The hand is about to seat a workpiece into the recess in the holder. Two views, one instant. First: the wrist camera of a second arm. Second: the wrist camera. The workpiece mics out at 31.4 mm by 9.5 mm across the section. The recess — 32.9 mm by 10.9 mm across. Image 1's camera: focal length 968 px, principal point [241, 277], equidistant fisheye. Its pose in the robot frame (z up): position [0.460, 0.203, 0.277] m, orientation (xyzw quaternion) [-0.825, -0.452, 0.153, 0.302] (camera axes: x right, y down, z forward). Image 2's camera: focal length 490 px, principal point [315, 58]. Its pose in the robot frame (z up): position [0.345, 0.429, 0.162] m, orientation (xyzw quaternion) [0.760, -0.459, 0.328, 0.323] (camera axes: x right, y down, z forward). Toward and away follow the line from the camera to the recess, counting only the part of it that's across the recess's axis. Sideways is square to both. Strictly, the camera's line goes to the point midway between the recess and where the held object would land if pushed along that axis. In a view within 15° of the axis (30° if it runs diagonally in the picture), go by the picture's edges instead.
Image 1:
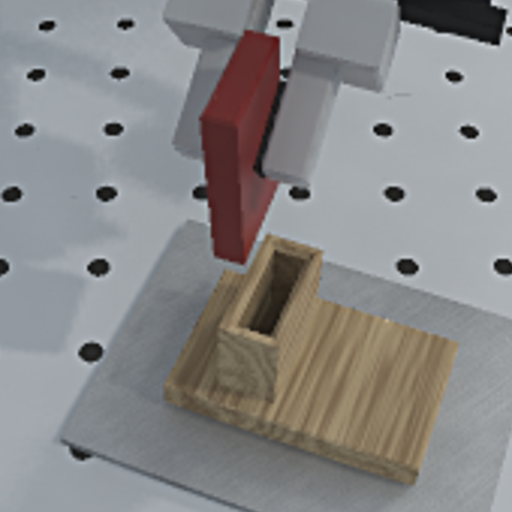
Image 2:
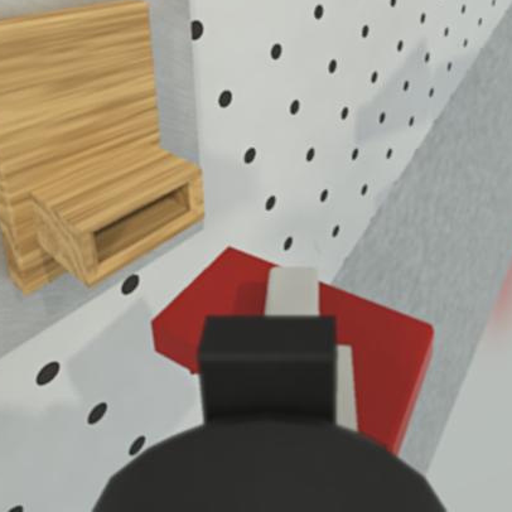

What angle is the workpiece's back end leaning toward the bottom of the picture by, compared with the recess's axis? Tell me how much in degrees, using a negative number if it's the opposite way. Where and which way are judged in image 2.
-8
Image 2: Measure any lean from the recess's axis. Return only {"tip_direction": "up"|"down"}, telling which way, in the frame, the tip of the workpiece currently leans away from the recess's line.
{"tip_direction": "down"}
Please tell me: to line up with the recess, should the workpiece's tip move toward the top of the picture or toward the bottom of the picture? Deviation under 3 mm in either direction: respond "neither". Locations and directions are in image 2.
Up
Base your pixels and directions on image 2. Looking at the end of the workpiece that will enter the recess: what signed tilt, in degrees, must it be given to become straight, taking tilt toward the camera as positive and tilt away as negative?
-5°
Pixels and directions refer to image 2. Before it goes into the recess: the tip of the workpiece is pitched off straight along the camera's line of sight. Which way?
Toward the lens
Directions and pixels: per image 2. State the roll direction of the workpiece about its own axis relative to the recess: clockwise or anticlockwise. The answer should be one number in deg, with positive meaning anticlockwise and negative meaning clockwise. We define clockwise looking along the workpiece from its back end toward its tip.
1
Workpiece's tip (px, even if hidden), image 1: [247, 220]
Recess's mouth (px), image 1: [272, 287]
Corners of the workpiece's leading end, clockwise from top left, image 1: [252, 178], [276, 184], [242, 264], [217, 256]
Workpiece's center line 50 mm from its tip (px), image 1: [242, 109]
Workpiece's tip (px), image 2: [192, 292]
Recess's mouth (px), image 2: [150, 223]
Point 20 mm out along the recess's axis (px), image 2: [193, 250]
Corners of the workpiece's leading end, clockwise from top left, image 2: [151, 320], [224, 249], [226, 270], [154, 344]
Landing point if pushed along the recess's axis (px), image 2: [143, 257]
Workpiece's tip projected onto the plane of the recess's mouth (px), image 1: [246, 270]
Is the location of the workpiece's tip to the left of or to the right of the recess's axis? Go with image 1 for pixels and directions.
Left
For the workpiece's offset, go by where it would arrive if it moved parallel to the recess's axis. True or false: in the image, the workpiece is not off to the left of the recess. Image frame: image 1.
False
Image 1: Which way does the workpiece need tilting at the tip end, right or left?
Left
